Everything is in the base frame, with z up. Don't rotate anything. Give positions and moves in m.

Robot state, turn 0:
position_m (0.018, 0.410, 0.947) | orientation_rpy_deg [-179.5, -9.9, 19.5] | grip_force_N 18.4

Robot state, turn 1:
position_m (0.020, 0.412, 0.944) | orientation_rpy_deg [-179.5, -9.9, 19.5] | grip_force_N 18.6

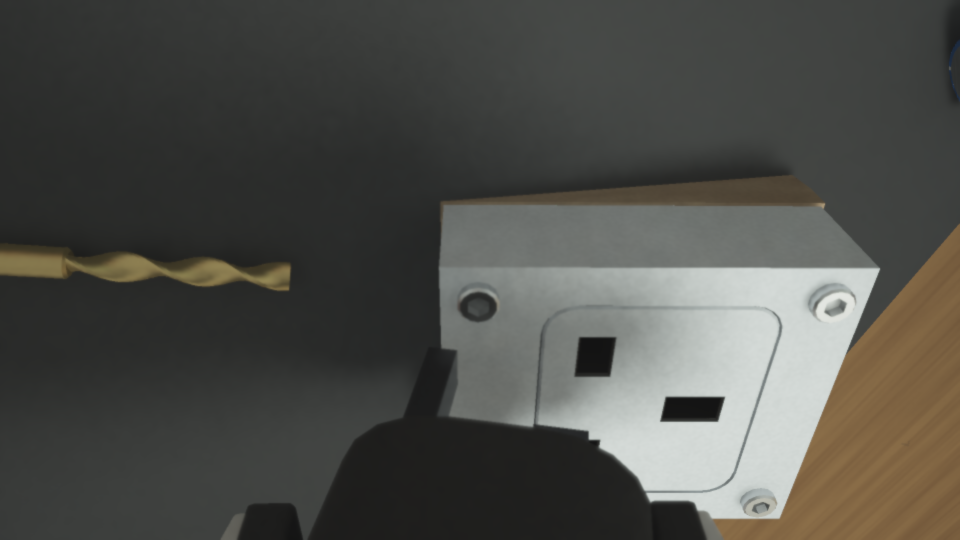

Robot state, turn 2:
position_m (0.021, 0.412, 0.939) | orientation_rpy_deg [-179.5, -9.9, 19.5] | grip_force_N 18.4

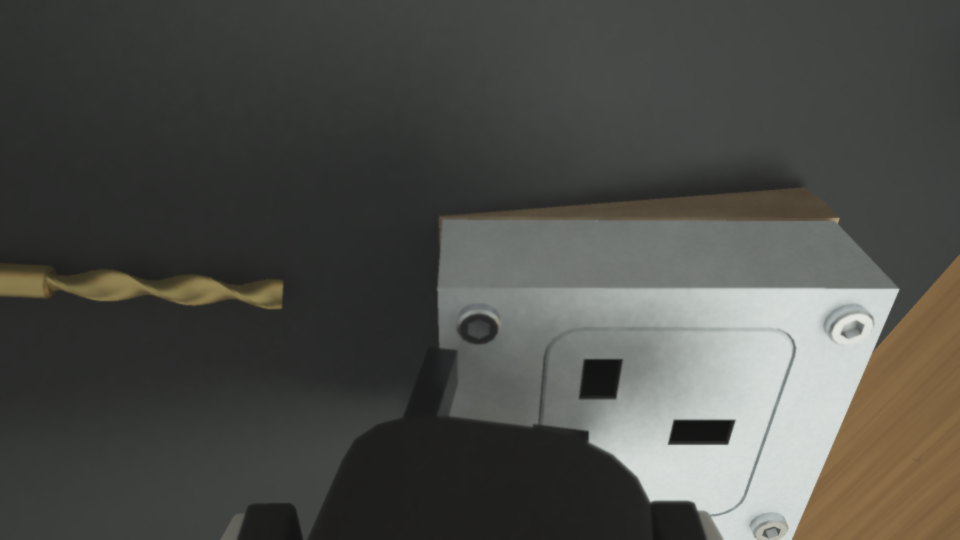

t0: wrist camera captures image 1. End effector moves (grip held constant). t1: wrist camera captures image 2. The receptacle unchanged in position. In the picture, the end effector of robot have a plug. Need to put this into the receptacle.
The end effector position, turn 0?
(0.018, 0.410, 0.947)
